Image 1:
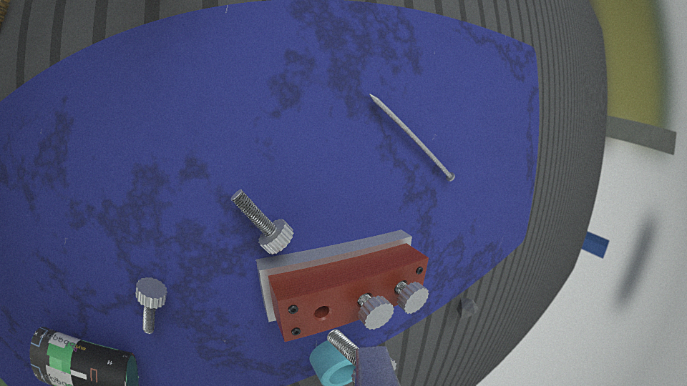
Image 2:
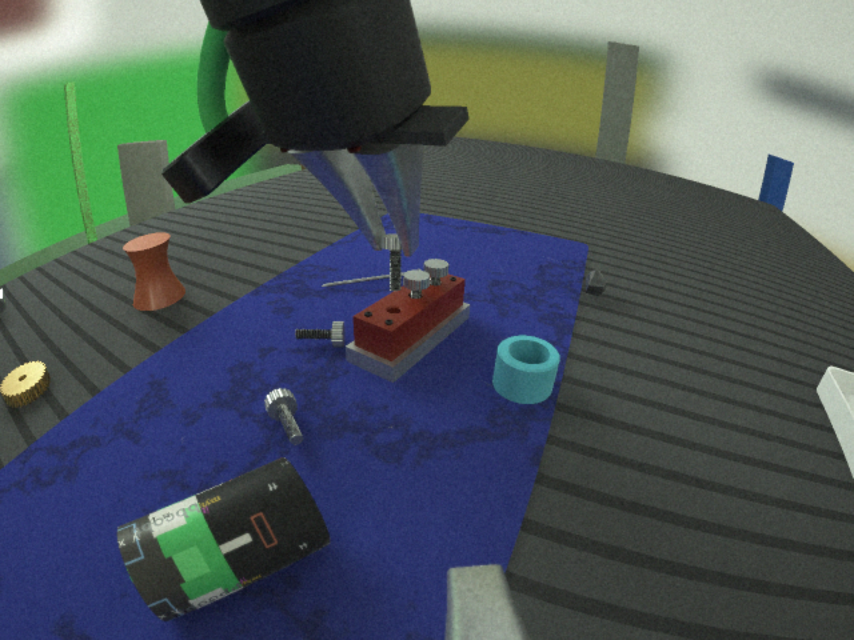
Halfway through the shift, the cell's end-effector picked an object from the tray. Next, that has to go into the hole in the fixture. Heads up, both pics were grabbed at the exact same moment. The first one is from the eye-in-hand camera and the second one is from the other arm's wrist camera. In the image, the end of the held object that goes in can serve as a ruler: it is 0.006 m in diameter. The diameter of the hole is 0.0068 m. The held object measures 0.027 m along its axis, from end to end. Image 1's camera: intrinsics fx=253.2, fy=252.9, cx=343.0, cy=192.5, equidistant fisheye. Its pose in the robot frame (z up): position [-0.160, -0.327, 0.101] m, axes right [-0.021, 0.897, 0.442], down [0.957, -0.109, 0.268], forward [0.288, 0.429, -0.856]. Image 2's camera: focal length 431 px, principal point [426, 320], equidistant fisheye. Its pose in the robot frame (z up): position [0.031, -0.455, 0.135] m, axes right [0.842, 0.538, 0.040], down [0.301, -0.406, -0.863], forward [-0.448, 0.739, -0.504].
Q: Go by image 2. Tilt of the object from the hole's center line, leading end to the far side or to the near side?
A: Near side
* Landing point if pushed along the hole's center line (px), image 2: [395, 310]
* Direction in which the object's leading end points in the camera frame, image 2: [-0.02, 0.94, 0.33]
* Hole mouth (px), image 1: [322, 313]
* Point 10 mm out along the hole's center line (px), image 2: [394, 292]
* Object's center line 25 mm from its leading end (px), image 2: [395, 240]
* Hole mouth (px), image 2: [394, 309]
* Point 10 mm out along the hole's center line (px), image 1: [332, 329]
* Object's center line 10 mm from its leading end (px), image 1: [348, 349]
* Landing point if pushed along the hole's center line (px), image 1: [321, 315]
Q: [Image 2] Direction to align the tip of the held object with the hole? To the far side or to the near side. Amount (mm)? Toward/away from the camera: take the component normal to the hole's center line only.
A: Far side, 1.3 mm
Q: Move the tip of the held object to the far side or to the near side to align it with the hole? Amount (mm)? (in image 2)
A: Far side, 1.3 mm
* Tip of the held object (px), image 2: [395, 289]
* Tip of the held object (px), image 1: [333, 335]
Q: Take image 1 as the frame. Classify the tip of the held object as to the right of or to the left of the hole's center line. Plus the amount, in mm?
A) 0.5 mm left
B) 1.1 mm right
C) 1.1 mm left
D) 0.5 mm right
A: C
